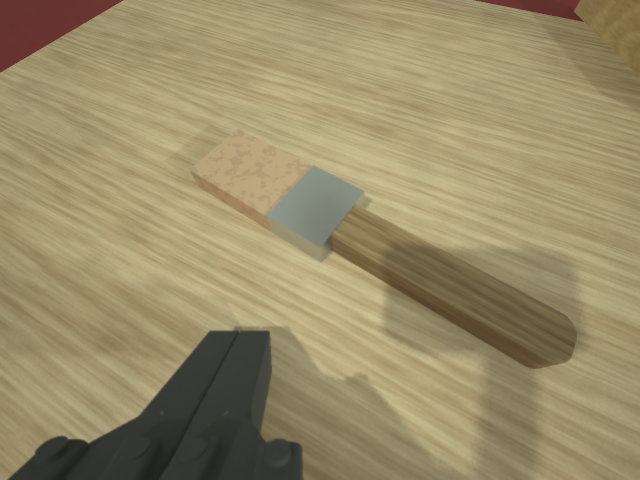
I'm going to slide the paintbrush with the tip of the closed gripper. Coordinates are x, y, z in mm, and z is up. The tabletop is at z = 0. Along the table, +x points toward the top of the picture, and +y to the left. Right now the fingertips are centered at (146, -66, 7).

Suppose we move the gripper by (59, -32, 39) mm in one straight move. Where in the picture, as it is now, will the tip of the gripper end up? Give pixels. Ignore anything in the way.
(334, 131)

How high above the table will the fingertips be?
47 mm

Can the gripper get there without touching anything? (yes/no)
yes
